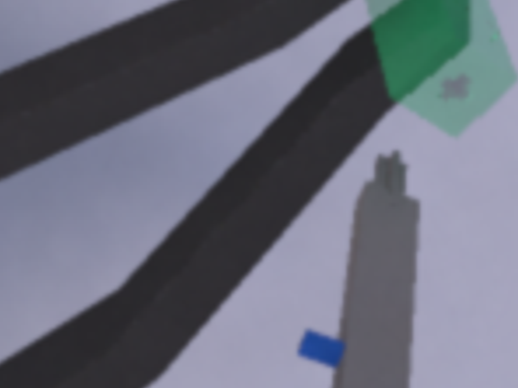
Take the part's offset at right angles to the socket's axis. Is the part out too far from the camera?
Yes
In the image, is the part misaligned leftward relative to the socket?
Yes
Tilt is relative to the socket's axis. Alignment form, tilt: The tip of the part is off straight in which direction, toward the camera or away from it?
The tip is off straight by 13.0° away from the camera.
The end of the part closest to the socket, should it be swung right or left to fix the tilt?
It should be swung left.
